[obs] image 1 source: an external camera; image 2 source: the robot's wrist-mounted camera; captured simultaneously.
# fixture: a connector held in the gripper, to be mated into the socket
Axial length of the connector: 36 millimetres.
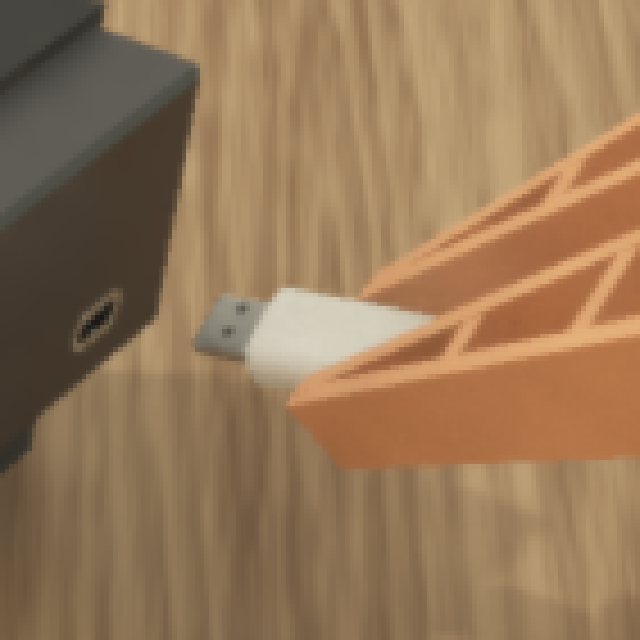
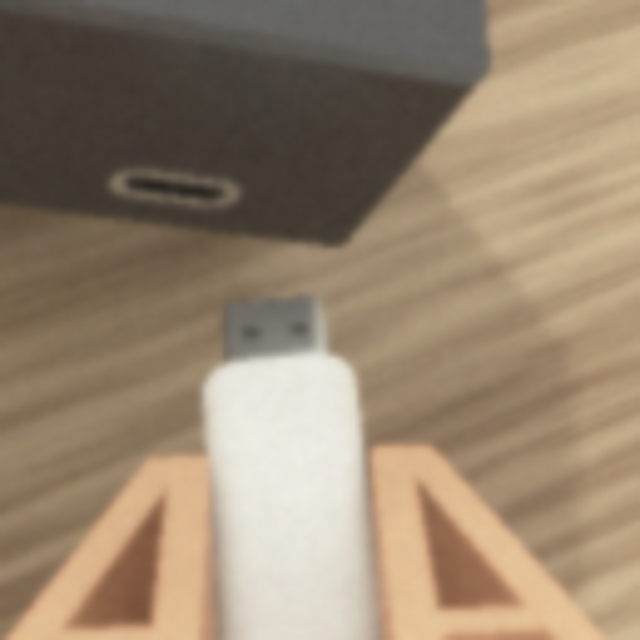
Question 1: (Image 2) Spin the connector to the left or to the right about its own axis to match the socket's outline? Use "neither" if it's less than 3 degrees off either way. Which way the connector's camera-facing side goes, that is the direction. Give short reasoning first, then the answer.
Across its tip, its midline runs from (221, 309) to (323, 301)
Matched to the socket, that would run from (223, 300) to (320, 310)
So it's rolled about 19° to the left
So: Right
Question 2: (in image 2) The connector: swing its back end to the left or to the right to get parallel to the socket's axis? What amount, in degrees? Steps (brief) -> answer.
Tip at (272, 305)
20 mm back along its center line: (292, 527)
If it were straight, that would be at (273, 546)
The difference has a component of 17.4 px to the right
At about 13.3 px/mm, that's 17.4 / 13.3 = 1.3 mm
Its back end leans asin(1.3 / 20) = 4° that way, so its tip points to the left
So: 4 degrees left
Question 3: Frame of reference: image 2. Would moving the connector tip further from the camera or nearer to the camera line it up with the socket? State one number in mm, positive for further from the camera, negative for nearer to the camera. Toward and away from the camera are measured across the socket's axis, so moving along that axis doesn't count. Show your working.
Image 2: tip at (272, 305), socket at (175, 188)
Image 1: tip at (208, 323), socket at (96, 320)
Let g be the gap along the axis, d the offset away from image 2's camera, and s the offset to the right in image 2
s ≈ 7.8 mm
In image 2 it looks 9.3 mm out along the axis: 0.89 g + 0.45 d - 0.01 s = 9.3
In image 1 it looks -4.2 mm across the axis (down is positive): 0.66 d - 0.75 s = -4.2
Solving: g = 9.3 mm, d = 2.5 mm
So: -2.5
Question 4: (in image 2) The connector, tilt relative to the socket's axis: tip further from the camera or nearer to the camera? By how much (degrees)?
10 degrees further
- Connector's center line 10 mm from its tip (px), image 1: (294, 340)
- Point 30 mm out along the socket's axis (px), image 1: (351, 422)
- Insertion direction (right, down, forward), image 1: [-0.83, -0.31, 0.46]
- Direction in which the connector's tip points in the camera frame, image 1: [-0.84, -0.13, 0.52]
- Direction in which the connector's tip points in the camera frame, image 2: [-0.14, -0.77, 0.62]
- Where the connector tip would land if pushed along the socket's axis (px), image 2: (271, 201)
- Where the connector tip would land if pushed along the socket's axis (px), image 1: (131, 292)
